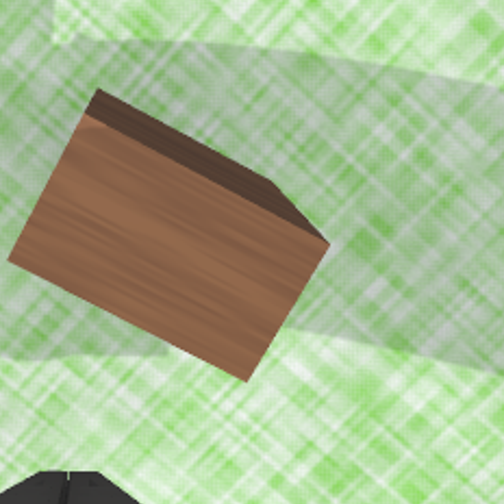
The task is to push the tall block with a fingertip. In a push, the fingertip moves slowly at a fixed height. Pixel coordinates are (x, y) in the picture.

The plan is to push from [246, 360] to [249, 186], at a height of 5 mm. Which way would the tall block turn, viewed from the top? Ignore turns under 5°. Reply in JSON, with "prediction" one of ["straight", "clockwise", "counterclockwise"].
{"prediction": "counterclockwise"}
